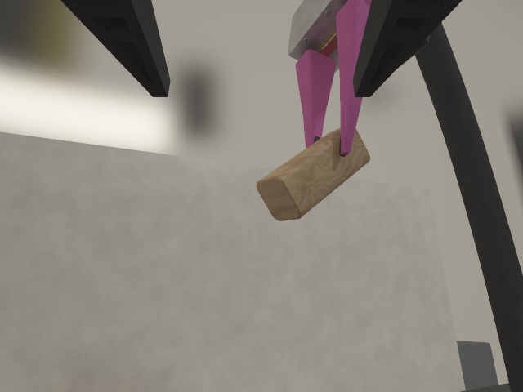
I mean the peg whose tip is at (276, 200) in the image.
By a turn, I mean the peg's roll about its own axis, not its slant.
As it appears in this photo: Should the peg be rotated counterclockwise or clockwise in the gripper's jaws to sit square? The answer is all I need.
counterclockwise
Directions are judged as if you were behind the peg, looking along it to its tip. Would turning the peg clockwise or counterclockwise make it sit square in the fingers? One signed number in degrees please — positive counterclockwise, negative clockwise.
-11
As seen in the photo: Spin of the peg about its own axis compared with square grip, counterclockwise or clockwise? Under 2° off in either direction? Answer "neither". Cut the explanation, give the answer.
clockwise
